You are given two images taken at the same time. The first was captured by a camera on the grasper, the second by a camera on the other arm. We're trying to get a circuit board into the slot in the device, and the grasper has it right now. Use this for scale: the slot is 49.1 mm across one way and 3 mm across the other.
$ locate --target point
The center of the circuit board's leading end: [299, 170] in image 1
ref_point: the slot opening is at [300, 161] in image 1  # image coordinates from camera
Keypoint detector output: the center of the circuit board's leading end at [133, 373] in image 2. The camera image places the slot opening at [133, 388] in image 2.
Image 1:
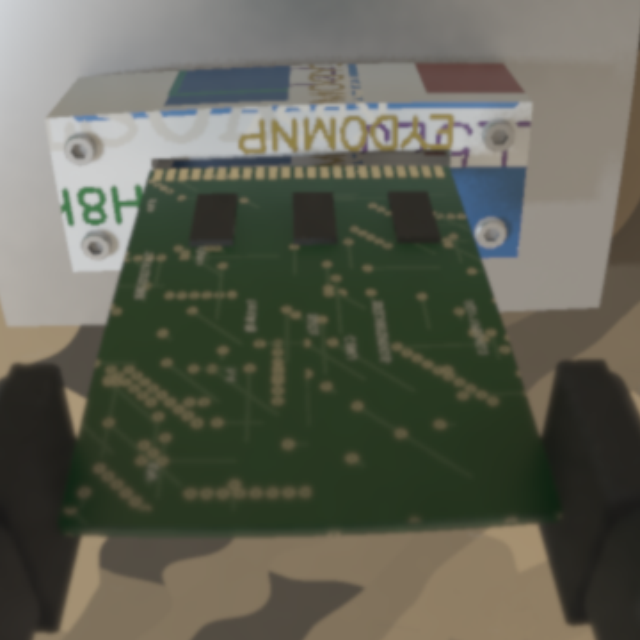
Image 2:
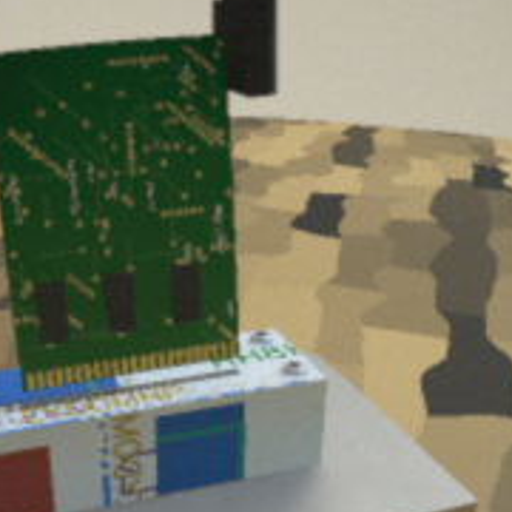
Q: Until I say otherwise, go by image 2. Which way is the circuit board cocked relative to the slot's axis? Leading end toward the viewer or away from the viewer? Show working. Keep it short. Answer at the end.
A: If it were straight, the circuit board would be seen about 64° from end-on
It's seen about 68° from end-on
Its tail end leans 68 - 64 = 4° away from the viewer, so its leading end points toward the viewer
So: toward
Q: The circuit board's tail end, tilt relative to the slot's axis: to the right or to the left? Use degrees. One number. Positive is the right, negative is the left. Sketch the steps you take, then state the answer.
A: Leading end at [133, 373]
50 mm back along its center line: [113, 136]
If it were straight, that would be at [123, 138]
The difference has a component of 9.5 px to the left
At about 5.21 px/mm, that's 9.5 / 5.21 = 1.8 mm
Its tail end leans asin(1.8 / 50) = 2° that way, so its leading end points to the right
So: -2
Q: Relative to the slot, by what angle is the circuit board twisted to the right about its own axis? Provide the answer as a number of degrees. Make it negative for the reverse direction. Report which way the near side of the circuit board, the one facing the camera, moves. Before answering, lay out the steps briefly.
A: Across its leading end, its midline runs from [24, 391] to [236, 356]
Matched to the slot, that would run from [25, 392] to [235, 355]
So it's rolled about 2° to the left
So: -2
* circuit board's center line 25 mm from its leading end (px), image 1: [302, 260]
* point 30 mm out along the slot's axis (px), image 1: [299, 253]
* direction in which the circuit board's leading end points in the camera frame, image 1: [-0.07, -0.58, 0.81]
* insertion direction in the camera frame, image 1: [-0.06, -0.52, 0.85]
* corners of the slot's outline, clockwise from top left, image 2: [19, 404], [237, 368], [242, 374], [21, 410]
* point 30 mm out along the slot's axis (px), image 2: [127, 254]
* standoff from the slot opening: 3.7 mm
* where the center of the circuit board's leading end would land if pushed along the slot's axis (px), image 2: [133, 388]
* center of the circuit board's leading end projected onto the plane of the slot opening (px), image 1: [299, 161]
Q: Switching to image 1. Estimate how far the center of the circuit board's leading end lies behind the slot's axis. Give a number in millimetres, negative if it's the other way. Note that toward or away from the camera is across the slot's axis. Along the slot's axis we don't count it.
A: 0.0
